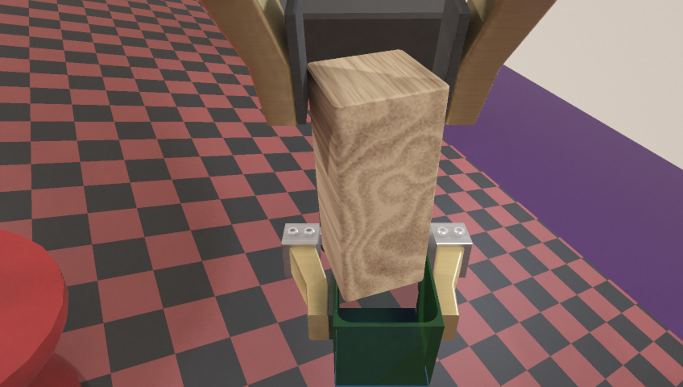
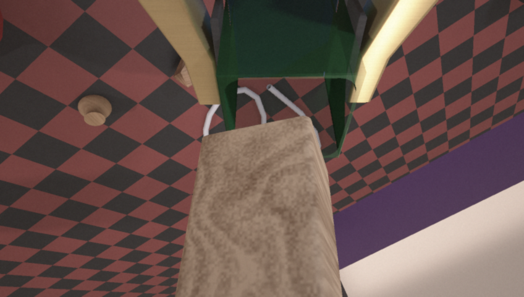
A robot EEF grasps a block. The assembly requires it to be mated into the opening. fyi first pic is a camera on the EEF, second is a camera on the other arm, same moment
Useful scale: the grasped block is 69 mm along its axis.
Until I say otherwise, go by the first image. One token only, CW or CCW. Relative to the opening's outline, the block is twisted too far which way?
CCW
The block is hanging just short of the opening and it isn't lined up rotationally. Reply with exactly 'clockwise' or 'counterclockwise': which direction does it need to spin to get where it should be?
clockwise
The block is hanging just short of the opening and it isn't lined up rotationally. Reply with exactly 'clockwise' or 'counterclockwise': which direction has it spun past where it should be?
counterclockwise
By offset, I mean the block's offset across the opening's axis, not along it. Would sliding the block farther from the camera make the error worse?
No
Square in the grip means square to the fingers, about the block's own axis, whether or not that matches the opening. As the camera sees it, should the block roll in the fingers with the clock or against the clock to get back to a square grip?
with the clock
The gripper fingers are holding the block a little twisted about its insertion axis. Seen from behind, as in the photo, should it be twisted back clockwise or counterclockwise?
Clockwise
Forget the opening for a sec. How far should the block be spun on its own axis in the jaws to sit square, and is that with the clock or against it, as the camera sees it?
18 degrees with the clock
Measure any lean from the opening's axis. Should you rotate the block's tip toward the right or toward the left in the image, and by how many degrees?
Toward the left, 2°
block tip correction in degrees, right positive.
-2
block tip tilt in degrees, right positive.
2
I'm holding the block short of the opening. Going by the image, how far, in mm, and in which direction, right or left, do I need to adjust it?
5.6 mm, right
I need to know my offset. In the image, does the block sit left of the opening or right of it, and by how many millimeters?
Left of it, 5.6 mm
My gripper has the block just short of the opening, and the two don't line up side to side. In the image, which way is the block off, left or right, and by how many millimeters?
Left, 5.6 mm
